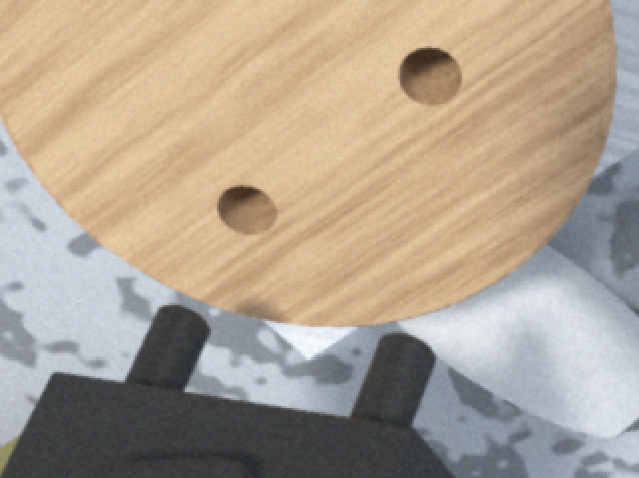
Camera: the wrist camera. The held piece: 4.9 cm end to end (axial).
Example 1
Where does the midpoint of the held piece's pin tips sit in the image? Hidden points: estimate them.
(293, 330)
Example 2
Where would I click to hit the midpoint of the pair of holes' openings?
(335, 146)
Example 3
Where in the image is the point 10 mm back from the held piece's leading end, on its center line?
(256, 416)
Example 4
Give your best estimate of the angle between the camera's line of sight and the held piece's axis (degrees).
68 degrees
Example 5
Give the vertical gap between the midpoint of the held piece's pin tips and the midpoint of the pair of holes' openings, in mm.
22.1 mm
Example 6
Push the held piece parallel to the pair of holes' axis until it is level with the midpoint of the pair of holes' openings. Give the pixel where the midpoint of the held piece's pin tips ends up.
(313, 205)
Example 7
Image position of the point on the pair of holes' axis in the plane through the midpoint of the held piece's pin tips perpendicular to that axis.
(317, 269)
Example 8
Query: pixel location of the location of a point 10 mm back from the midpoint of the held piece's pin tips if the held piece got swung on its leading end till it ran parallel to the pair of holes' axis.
(283, 397)
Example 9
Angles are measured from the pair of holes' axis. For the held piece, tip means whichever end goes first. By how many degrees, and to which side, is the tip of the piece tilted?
13° to the right
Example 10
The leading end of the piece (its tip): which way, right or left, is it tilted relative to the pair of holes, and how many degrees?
Right, 13°
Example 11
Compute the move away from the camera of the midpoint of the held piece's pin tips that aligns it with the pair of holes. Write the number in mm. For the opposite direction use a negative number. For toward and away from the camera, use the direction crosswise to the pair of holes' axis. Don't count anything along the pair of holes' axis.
-8.1
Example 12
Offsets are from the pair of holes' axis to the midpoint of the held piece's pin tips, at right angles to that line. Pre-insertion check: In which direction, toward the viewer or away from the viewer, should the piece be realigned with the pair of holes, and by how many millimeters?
Toward the viewer, 8.1 mm
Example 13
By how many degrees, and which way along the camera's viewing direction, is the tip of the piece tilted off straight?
27° toward the camera
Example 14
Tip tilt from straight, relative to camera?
27° toward the camera.
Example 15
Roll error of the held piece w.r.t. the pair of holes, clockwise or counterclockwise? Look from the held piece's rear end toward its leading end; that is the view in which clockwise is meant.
Clockwise
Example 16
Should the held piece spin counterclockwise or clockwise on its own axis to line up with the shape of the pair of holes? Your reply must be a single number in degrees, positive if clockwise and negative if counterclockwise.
-21
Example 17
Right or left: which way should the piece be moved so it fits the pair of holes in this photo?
right
